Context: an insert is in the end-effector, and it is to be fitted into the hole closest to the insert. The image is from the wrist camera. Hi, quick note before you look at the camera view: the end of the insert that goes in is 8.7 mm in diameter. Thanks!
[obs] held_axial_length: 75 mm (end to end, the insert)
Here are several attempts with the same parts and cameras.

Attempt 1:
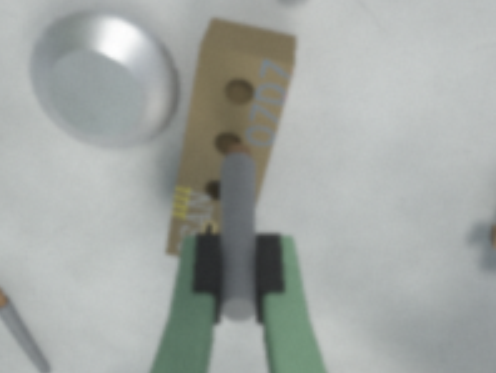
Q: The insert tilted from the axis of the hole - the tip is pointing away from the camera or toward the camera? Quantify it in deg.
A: 7.5° away
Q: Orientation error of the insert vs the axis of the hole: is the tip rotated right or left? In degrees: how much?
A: 5.6° left
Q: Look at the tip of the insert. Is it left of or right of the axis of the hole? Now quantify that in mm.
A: 4 mm right

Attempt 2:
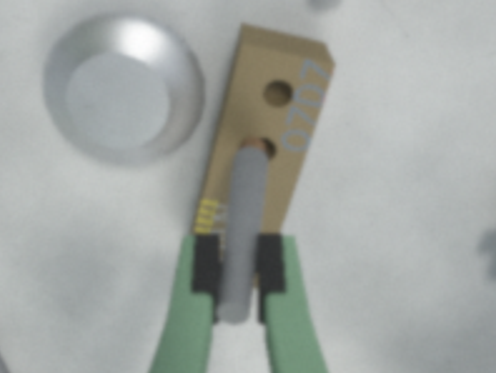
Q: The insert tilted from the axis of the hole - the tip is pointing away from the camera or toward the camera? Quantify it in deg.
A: 2.8° toward
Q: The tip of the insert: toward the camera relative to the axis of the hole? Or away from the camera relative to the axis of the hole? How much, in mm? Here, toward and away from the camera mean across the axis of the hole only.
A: 2 mm toward
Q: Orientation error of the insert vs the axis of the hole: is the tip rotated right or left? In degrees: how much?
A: 4.8° right
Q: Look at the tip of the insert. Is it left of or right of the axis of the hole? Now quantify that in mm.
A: 3 mm left

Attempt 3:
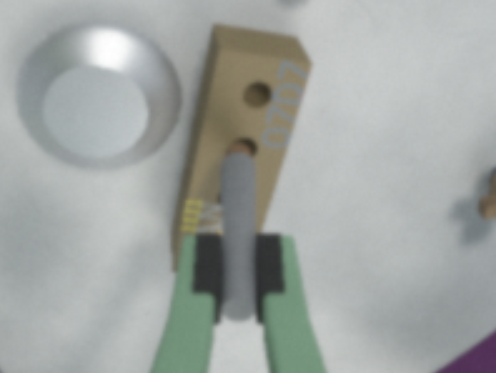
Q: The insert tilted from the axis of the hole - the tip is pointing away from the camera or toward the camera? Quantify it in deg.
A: 6.1° away
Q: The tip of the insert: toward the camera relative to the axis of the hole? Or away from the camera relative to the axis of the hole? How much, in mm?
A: 1 mm toward
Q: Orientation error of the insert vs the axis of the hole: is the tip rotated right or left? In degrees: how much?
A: 5.7° right
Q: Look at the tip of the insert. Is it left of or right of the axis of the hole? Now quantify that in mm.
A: 2 mm left

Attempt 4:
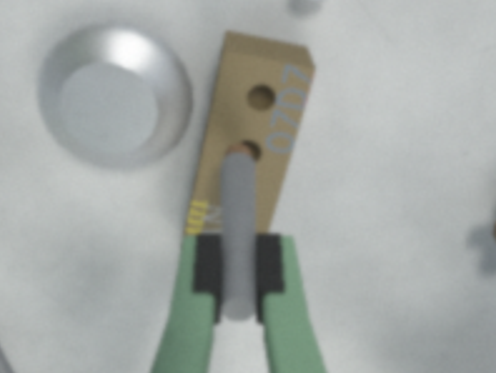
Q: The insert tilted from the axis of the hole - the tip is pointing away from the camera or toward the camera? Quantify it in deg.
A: 0.0°
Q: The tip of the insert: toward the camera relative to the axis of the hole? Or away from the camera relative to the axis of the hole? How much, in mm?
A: 3 mm toward
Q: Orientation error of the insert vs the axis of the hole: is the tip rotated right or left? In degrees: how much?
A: 0.0°
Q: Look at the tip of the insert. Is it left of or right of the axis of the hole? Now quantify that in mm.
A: 3 mm left
